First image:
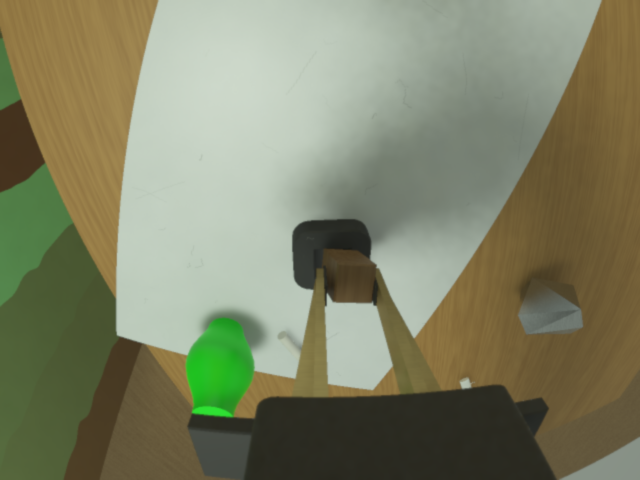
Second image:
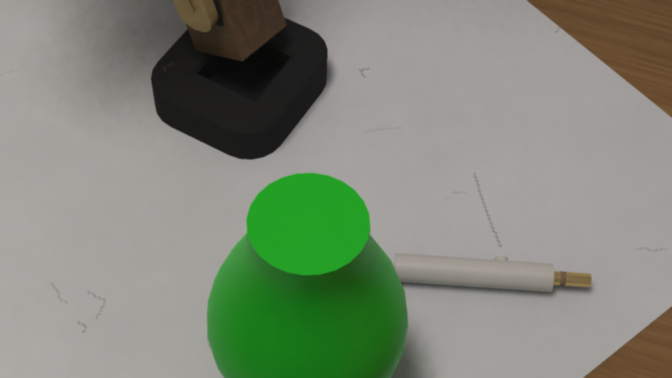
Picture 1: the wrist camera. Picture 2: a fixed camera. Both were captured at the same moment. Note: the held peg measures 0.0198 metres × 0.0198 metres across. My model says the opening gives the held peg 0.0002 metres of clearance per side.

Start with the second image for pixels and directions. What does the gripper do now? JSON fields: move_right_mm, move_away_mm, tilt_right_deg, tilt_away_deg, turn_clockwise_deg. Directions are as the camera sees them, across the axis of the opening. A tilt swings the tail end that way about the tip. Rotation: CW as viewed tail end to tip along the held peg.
{"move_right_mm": 0.2, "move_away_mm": -3.9, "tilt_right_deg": 15, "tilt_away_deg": -19, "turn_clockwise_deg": -8}

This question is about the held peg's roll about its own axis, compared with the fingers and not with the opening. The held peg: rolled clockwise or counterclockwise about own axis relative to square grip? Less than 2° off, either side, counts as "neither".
Clockwise

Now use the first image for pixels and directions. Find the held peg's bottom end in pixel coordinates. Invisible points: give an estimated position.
(338, 266)

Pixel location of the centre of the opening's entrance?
(332, 264)

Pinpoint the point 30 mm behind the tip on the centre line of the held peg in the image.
(351, 280)

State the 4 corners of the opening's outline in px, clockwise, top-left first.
(315, 250), (350, 249), (348, 276), (315, 278)

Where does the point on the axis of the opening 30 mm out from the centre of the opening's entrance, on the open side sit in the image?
(337, 297)

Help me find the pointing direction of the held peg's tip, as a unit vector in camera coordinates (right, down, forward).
[-0.14, -0.15, 0.98]

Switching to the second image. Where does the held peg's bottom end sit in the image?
(242, 40)

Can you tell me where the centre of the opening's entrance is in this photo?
(244, 62)

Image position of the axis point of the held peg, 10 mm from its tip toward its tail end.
(231, 11)

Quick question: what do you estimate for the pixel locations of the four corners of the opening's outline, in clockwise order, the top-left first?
(234, 28), (290, 54), (254, 98), (197, 71)

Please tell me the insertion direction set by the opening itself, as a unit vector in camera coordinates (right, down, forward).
[-0.03, 0.59, 0.80]

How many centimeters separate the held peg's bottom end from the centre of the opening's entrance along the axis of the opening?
0.6 cm

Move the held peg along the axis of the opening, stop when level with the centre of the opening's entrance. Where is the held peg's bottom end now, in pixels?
(242, 53)

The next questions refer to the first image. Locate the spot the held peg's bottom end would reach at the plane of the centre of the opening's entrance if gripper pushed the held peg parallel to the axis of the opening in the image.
(337, 260)
